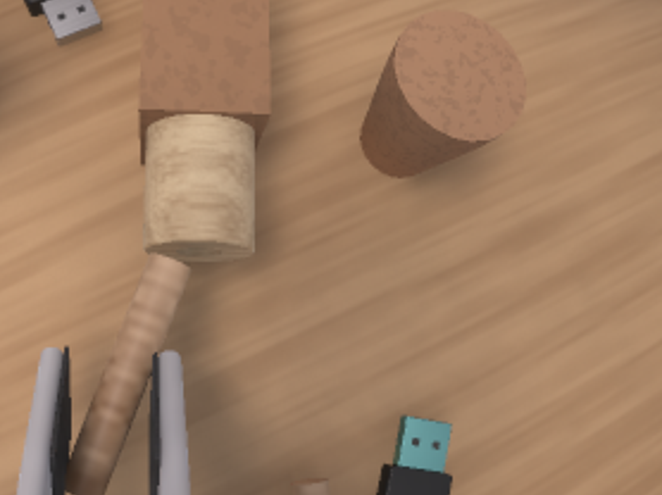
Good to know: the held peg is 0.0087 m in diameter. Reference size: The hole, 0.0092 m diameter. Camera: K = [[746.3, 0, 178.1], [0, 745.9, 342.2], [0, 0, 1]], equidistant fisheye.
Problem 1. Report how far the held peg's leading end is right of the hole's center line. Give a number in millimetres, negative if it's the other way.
-5.5
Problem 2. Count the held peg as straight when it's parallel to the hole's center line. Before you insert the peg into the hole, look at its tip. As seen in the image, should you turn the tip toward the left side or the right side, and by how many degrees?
The left side, 20 degrees
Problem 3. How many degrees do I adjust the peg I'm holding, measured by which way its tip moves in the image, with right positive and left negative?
-20°
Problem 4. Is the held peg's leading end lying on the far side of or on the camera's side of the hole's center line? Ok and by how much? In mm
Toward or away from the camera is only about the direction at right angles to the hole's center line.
Can't tell exactly from this view: somewhere between 14.0 mm to the camera's side and 2.0 mm to the camera's side. I'd look again from closer, or from another side.
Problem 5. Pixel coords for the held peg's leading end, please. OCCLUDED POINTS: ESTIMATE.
(170, 262)
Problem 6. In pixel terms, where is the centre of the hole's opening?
(198, 252)
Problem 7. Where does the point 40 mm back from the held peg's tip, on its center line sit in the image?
(94, 456)
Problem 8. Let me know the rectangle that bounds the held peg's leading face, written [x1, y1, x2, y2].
[149, 253, 191, 271]
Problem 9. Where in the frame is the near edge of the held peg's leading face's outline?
(170, 258)
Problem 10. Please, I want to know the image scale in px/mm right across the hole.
4.9
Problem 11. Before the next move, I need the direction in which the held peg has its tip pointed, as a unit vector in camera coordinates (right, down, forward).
[0.36, -0.93, 0.08]
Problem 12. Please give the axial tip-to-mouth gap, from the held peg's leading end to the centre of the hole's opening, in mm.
3.6 mm
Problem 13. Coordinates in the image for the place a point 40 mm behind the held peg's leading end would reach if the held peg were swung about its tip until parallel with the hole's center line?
(166, 470)
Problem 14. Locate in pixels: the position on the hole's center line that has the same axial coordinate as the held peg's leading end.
(198, 269)
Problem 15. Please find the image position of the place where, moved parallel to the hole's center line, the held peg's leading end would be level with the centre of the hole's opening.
(171, 244)
